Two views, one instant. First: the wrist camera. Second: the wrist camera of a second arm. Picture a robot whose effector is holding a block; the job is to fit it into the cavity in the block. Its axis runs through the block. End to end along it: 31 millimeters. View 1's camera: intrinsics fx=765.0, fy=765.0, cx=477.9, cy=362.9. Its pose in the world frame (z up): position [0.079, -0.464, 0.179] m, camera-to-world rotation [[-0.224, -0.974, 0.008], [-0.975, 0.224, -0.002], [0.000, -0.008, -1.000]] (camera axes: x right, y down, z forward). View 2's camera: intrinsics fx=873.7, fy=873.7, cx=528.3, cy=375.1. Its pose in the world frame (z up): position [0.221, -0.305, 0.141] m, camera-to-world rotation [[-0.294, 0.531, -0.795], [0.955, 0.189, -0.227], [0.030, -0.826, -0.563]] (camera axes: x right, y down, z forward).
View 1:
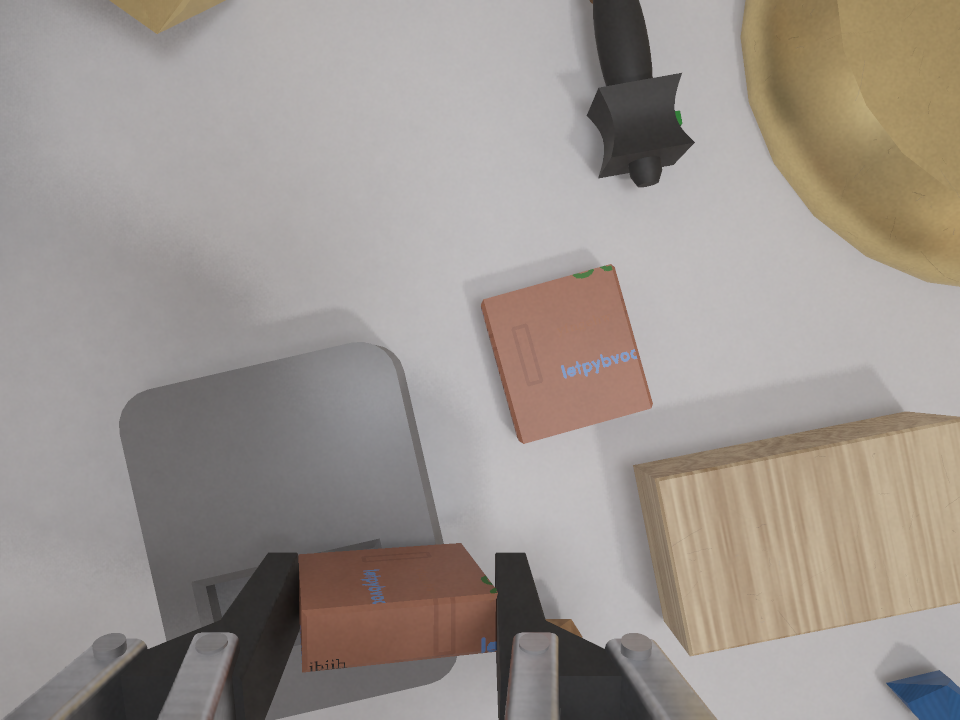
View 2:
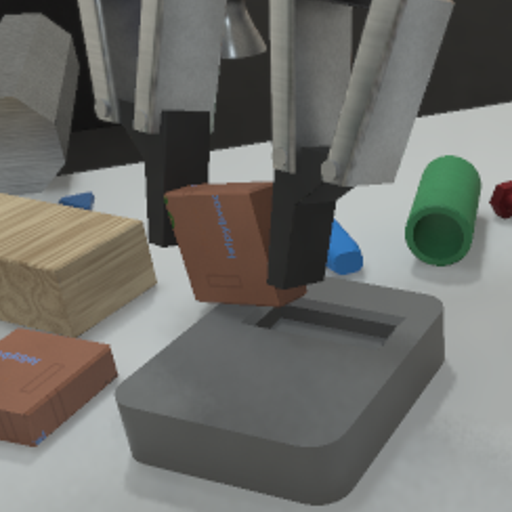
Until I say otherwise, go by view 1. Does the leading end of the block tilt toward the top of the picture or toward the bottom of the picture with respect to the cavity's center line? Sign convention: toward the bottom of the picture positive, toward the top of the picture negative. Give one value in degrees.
-4

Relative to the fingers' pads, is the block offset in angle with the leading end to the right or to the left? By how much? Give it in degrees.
Left, 14°

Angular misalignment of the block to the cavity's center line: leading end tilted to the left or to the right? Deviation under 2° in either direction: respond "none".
Left

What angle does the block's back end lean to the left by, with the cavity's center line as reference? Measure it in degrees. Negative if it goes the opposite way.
-14

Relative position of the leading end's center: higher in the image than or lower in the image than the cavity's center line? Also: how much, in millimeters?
Higher, 7 mm

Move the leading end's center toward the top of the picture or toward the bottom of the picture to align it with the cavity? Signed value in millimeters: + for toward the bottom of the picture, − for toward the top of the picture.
7

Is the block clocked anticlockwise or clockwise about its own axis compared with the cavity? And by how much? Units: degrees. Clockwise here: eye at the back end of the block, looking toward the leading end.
Clockwise, 13°

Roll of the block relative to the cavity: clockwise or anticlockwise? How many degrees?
Clockwise, 13°
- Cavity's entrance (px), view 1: (294, 601)
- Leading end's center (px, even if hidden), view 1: (381, 572)
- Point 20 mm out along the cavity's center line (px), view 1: (268, 634)
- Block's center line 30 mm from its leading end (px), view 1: (403, 631)
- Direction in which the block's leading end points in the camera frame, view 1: [-0.25, -0.07, 0.97]
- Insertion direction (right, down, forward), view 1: [0.00, 0.01, 1.00]
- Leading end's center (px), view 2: (251, 299)
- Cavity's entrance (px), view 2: (324, 320)
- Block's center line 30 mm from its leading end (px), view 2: (220, 190)
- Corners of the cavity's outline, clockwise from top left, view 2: (250, 320), (277, 297), (396, 319), (374, 345)
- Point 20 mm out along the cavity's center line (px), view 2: (316, 254)
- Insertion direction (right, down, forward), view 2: [-0.03, 0.83, 0.56]
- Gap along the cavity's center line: 4 mm
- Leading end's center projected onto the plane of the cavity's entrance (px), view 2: (253, 313)
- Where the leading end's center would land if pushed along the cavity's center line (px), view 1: (384, 566)

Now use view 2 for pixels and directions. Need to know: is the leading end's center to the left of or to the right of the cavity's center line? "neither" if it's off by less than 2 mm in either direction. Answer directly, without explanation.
Left

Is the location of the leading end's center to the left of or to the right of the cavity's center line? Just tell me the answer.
Left
